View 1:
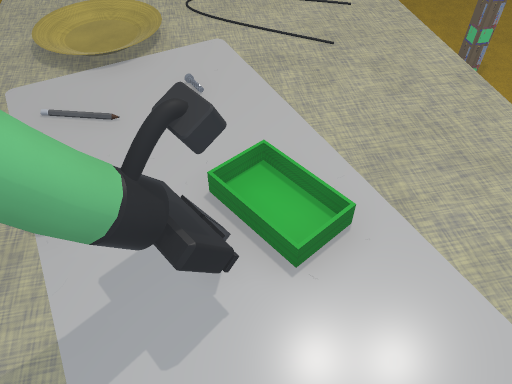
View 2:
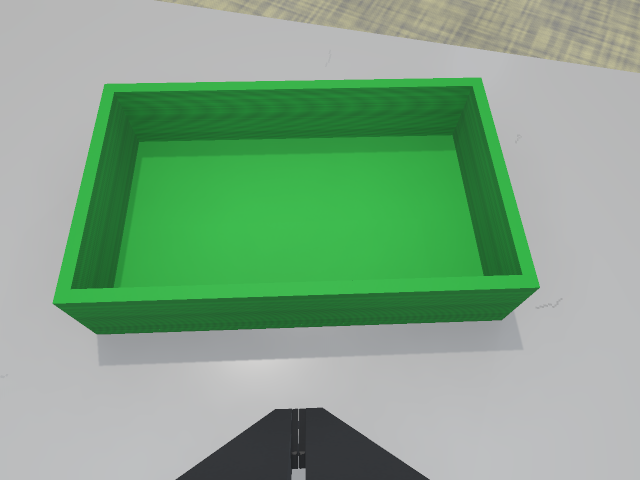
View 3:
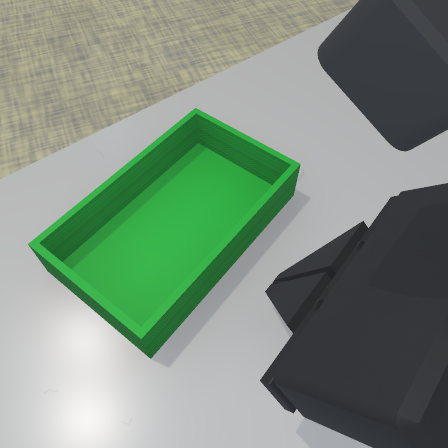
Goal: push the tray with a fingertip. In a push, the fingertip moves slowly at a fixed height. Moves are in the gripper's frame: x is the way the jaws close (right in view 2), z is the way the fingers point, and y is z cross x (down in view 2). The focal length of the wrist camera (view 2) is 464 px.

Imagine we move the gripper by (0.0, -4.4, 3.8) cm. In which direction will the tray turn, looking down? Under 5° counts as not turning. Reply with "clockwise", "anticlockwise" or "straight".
straight
